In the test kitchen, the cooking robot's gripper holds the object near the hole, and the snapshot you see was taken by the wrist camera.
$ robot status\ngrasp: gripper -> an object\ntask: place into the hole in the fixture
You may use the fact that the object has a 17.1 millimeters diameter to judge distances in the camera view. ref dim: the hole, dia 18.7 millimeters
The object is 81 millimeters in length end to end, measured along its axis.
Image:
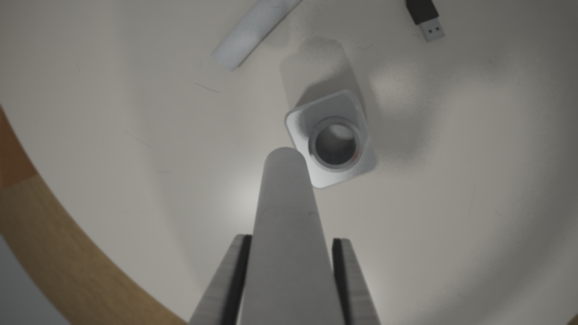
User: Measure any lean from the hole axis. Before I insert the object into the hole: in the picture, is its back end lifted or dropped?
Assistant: Dropped
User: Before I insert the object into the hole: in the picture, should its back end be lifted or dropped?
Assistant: Lifted
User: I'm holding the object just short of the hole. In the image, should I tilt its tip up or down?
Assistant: Down
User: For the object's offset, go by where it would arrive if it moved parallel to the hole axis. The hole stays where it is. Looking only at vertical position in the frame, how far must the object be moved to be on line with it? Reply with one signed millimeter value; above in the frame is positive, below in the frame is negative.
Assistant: +5.5 mm
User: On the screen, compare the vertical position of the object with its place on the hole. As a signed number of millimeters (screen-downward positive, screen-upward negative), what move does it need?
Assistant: -5.5 mm
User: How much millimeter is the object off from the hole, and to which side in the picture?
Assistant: 19.9 mm to the left
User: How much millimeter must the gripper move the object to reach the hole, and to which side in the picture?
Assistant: 19.9 mm to the right
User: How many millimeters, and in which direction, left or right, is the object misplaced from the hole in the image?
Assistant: 19.9 mm, left
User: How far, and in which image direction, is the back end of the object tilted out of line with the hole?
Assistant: 10° to the right
